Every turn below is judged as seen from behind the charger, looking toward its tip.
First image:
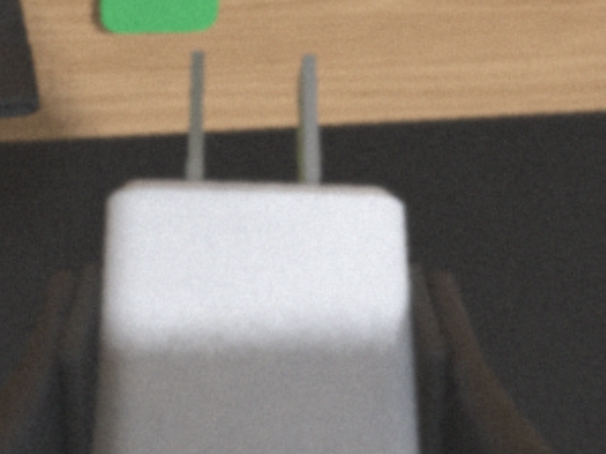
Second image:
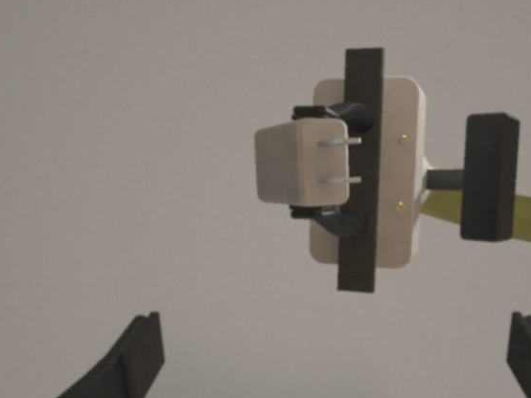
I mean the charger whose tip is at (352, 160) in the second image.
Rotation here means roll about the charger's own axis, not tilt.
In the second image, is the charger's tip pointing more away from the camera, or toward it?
toward
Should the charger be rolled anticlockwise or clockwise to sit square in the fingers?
anticlockwise
